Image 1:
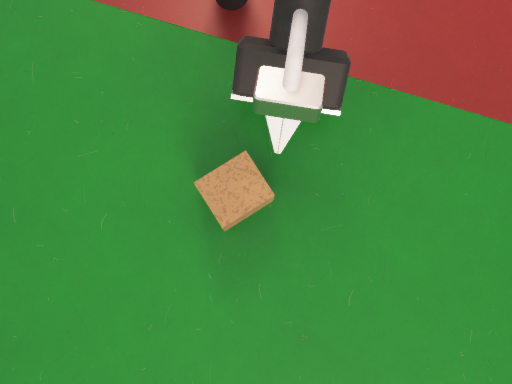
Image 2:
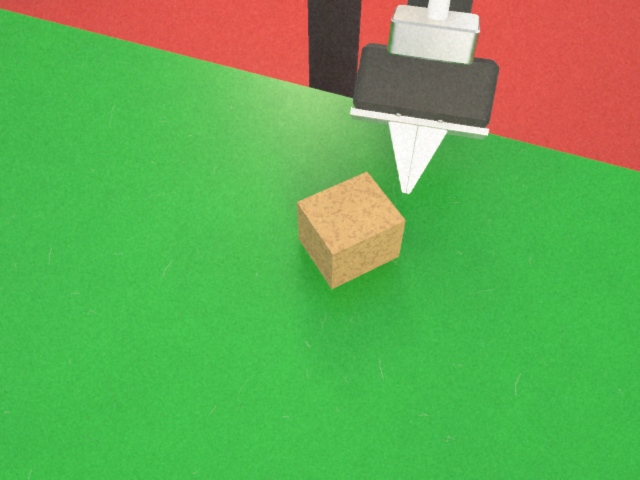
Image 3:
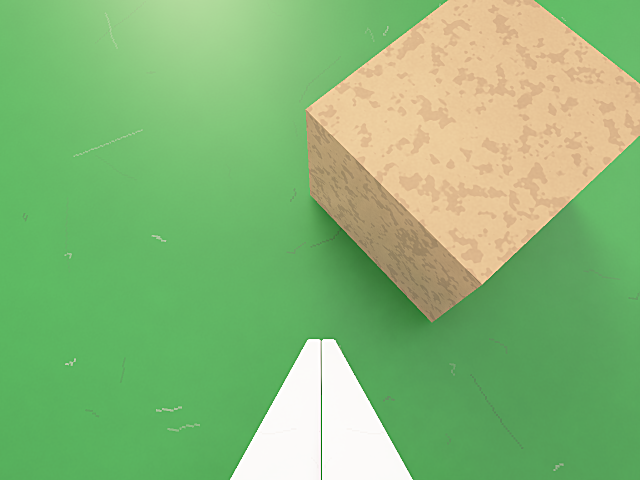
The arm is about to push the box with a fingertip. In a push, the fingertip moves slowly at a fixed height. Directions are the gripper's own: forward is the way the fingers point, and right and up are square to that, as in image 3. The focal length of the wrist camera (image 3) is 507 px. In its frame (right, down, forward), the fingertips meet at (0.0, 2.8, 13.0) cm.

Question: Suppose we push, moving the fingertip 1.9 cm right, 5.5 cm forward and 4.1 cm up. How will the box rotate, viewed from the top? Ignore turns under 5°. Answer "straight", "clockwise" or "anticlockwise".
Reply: clockwise

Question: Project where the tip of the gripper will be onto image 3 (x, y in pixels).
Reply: (385, 116)

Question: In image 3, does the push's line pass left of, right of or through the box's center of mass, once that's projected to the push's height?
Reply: Left of it
